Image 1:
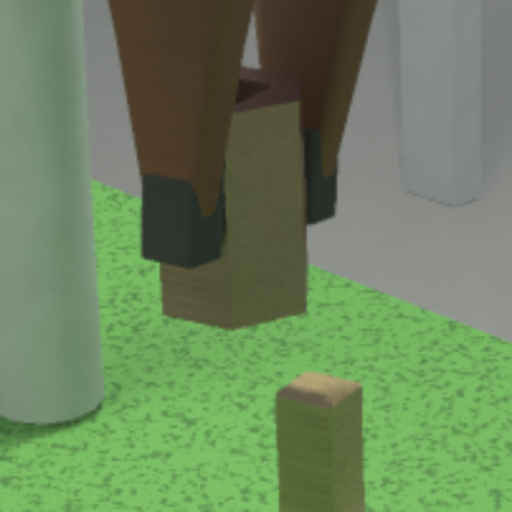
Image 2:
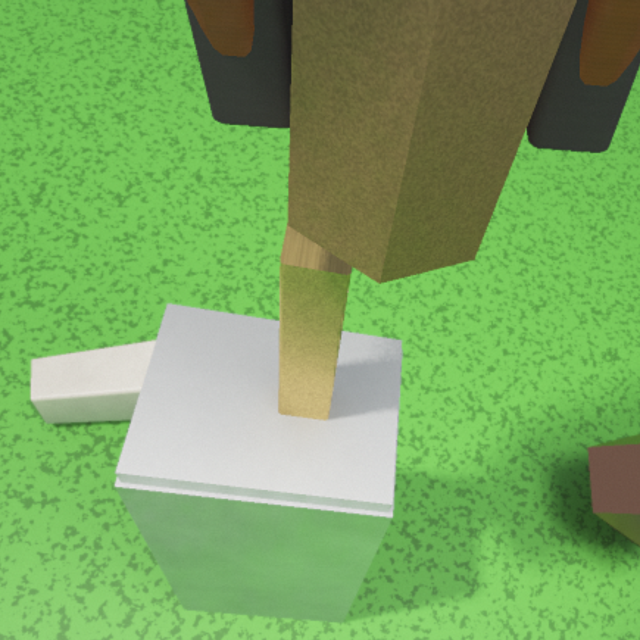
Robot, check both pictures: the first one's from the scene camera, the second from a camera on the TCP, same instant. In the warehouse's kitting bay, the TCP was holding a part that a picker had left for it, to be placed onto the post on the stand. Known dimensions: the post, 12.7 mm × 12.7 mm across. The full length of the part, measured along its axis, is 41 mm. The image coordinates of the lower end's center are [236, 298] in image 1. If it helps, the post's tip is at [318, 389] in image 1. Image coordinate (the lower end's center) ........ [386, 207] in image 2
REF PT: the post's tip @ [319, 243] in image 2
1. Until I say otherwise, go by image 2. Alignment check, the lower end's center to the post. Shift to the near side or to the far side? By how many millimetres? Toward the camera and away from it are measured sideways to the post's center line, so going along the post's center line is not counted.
11 mm to the far side

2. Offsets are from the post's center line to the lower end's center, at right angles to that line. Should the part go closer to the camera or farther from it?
Farther

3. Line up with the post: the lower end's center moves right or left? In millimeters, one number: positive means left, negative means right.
10

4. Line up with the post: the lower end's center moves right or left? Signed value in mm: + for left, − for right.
10

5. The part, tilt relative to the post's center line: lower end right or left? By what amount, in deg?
0 deg
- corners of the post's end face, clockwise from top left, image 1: [272, 395], [307, 370], [363, 383], [329, 409]
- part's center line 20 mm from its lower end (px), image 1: [231, 198]
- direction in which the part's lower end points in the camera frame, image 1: [0.04, 0.94, 0.33]
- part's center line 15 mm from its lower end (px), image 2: [405, 111]
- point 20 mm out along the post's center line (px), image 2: [328, 146]
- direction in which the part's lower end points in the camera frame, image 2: [-0.20, 0.47, 0.86]
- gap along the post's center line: 20 mm
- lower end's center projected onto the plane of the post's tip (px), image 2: [367, 299]
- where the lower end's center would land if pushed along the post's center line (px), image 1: [241, 397]
